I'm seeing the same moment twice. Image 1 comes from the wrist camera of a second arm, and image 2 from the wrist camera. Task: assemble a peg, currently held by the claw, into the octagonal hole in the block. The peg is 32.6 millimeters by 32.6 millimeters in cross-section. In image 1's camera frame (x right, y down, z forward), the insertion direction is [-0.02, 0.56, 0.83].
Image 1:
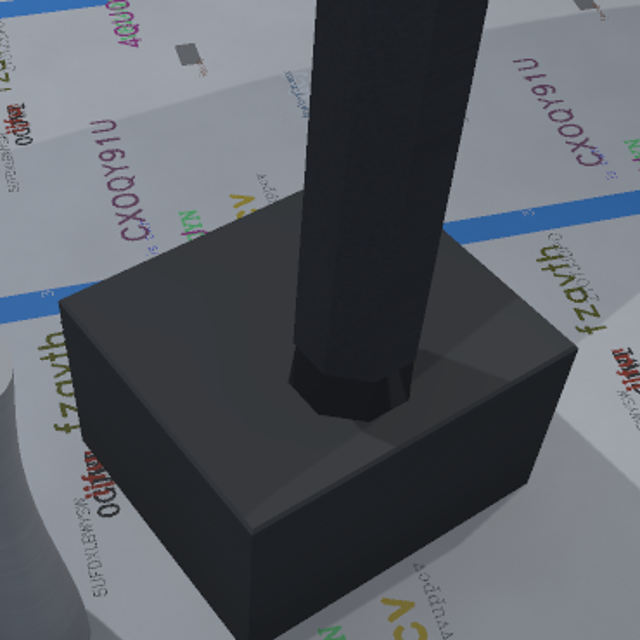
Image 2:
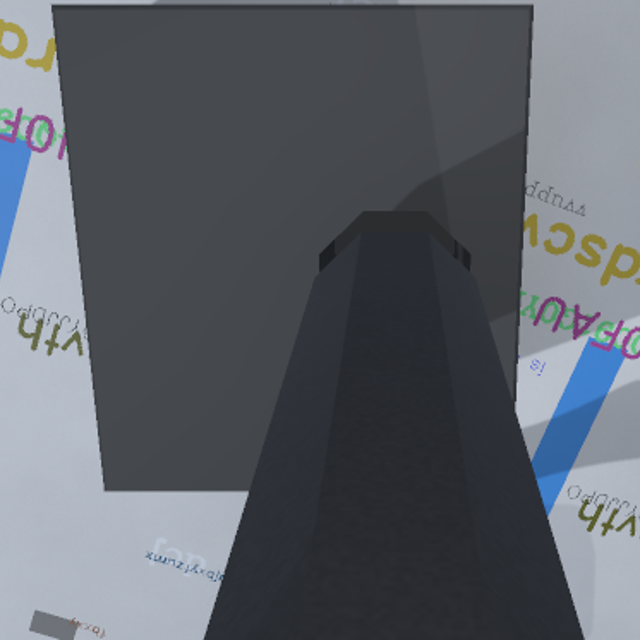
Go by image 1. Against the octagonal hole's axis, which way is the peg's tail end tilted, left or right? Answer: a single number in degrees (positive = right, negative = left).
0
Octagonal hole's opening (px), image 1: [351, 372]
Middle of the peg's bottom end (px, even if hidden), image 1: [356, 336]
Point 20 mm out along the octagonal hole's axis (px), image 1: [358, 321]
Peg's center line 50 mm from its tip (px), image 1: [377, 185]
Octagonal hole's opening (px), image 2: [394, 284]
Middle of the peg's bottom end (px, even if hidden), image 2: [395, 306]
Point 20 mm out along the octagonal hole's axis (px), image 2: [395, 317]
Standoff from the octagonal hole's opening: 14.3 mm
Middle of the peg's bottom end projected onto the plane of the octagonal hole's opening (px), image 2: [394, 283]
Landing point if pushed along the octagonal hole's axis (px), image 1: [351, 372]
